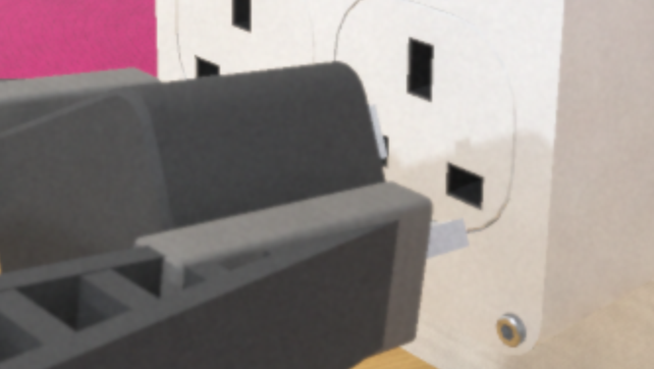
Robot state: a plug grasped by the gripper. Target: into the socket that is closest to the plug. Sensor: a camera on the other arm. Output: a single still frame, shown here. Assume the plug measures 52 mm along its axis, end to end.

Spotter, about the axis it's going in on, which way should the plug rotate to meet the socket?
Clockwise
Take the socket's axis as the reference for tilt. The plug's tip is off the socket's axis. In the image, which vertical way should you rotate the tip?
Up
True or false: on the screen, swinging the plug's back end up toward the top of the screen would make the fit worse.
True
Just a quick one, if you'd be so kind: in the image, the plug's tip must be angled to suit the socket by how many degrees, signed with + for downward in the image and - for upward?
-6°
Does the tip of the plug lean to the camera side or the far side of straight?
It leans to the far side, by 5°.
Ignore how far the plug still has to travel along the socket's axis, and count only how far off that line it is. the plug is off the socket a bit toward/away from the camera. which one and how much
toward, 9.4 mm
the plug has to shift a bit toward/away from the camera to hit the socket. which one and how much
away, 9.4 mm
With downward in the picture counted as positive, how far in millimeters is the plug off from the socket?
+8.5 mm
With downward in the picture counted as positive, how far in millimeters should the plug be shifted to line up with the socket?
-8.5 mm
